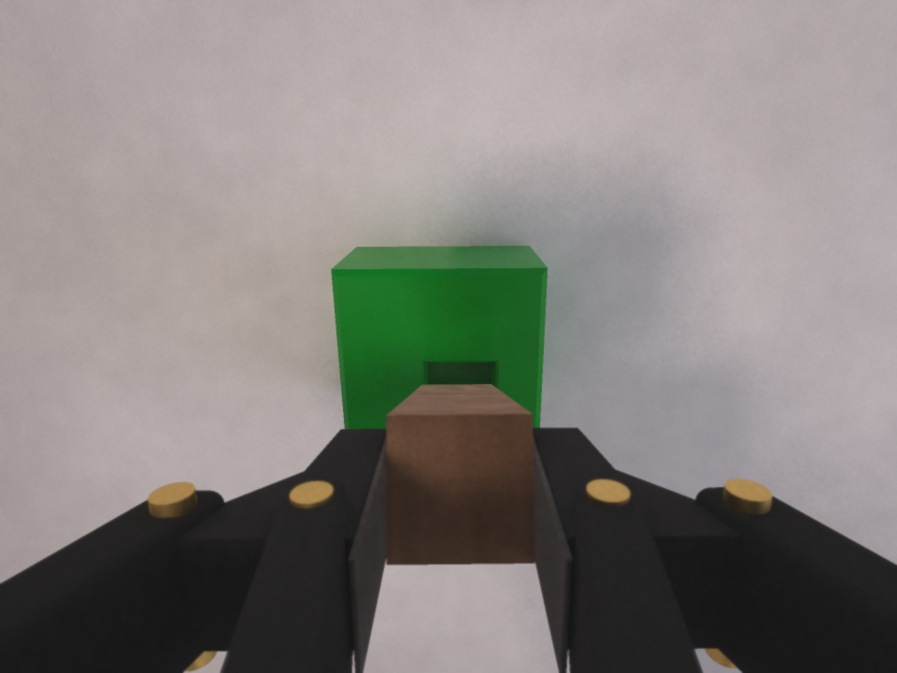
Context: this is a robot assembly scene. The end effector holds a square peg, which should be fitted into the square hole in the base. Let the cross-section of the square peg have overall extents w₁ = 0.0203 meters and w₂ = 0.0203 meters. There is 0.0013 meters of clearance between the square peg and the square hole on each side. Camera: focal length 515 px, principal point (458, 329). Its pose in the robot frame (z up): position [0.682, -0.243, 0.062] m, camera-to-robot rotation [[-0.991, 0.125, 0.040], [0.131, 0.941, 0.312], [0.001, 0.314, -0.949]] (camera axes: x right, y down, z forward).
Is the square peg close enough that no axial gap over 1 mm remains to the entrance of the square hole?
no
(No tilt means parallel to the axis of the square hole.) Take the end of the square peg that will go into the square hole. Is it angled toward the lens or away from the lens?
Away from the lens
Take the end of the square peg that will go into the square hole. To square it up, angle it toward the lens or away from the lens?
Toward the lens
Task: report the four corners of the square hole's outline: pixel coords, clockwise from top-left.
(423, 363), (496, 363), (494, 427), (425, 428)
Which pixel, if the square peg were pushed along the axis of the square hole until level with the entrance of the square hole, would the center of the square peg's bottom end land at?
(457, 396)
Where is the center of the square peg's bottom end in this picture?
(457, 419)
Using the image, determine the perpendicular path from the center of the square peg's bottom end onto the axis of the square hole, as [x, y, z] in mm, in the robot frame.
[-0.9, -0.1, 0.0]
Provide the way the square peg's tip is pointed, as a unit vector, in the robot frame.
[0.05, 0.36, -0.93]
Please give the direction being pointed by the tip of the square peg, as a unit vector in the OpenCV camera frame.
[-0.01, 0.06, 1.00]
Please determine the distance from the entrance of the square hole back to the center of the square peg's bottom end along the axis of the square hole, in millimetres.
14.9
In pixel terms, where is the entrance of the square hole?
(459, 396)
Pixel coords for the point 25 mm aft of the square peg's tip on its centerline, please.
(457, 431)
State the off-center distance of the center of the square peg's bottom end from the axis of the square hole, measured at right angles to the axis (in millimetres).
0.9
